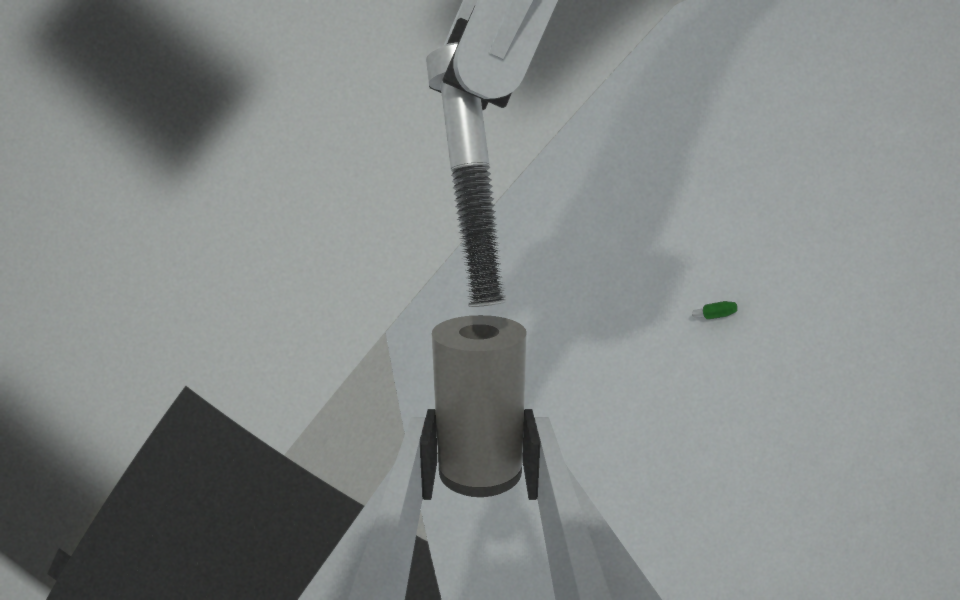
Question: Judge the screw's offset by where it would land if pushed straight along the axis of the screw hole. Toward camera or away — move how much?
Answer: 4.2 mm away from the camera.
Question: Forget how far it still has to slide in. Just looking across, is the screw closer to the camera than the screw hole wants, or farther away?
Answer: closer
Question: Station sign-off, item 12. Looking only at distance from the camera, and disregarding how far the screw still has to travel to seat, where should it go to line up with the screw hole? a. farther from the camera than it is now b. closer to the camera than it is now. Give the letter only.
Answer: a
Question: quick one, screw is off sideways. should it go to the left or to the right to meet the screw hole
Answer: to the left
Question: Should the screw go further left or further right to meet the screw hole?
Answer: left
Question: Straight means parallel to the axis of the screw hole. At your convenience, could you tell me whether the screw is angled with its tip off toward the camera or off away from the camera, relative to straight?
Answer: Toward
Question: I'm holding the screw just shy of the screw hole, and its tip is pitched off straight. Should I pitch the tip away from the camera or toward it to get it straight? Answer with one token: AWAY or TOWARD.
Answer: AWAY
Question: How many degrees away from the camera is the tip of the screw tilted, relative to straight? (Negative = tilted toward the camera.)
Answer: -15°
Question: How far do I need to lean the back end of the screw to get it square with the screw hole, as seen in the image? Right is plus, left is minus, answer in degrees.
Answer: 7°
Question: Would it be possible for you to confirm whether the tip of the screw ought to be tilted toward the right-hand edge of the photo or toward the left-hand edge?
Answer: It ought to be tilted toward the left-hand edge.
